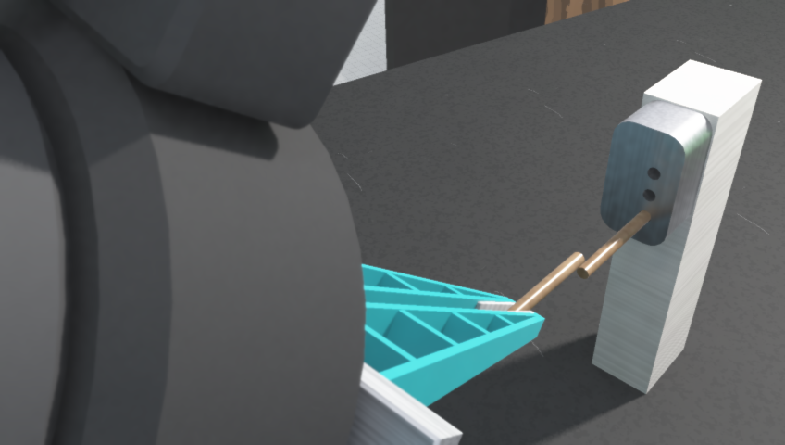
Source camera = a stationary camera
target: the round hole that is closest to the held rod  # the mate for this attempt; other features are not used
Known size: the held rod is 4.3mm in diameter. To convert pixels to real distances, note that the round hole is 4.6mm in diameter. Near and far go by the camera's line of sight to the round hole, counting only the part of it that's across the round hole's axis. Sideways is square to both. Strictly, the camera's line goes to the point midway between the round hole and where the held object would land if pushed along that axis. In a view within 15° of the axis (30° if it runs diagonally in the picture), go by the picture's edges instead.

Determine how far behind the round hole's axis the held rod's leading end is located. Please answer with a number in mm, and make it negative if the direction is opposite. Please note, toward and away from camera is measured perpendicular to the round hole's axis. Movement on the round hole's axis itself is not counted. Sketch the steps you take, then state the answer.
Tip at (578, 258), round hole at (649, 195)
Gap along the axis ≈ 42.5 mm
Pushed straight in, it lands at (644, 199)
Its miss has a component of 6.4 px away from the viewer
Scale that way ≈ 2.36 px/mm
Offset = 6.4 / 2.36 = 2.7 mm
=> 2.7
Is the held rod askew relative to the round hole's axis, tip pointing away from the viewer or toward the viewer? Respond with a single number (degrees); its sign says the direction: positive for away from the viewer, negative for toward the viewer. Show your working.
Tip at (578, 258)
30 mm back along its center line: (522, 306)
If it were straight, that would be at (523, 307)
The difference has a component of 0.3 px away from the viewer
At about 2.2 px/mm, that's 0.3 / 2.2 = 0.1 mm
Its rear end leans asin(0.1 / 30) = 0° that way
=> 0
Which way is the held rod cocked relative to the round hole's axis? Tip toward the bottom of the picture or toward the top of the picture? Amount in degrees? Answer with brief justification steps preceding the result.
Tip at (578, 258)
30 mm back along its center line: (522, 306)
If it were straight, that would be at (523, 307)
The difference has a component of 1.0 px toward the top of the picture
At about 3.55 px/mm, that's 1.0 / 3.55 = 0.3 mm
Its rear end leans asin(0.3 / 30) = 1° that way, so its tip points toward the bottom of the picture
=> down, 1°
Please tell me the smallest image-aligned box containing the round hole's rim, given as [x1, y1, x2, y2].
[642, 189, 655, 201]
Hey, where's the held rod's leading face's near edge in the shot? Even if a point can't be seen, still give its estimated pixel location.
(582, 254)
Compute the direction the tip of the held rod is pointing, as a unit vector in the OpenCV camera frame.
[0.69, -0.43, 0.58]
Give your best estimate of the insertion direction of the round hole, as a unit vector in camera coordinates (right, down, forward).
[0.68, -0.44, 0.59]
